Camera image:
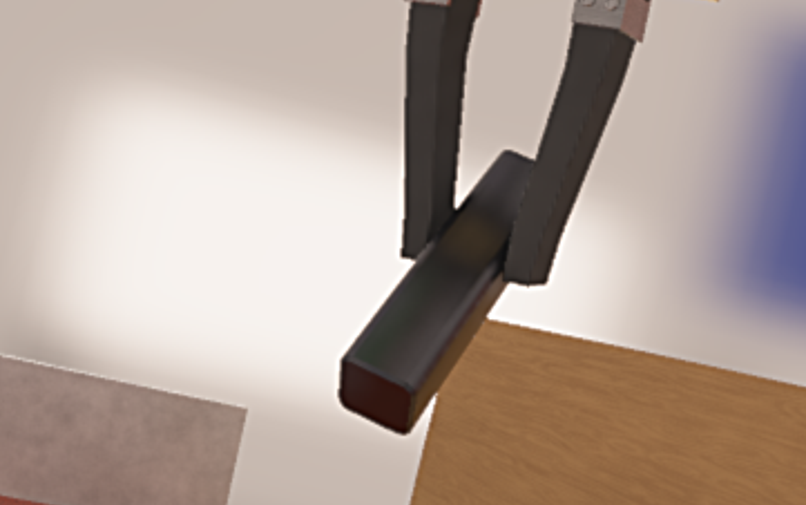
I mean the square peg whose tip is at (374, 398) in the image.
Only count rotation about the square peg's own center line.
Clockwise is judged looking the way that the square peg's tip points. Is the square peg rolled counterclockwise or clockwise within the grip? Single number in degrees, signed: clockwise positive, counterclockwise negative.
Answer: -15
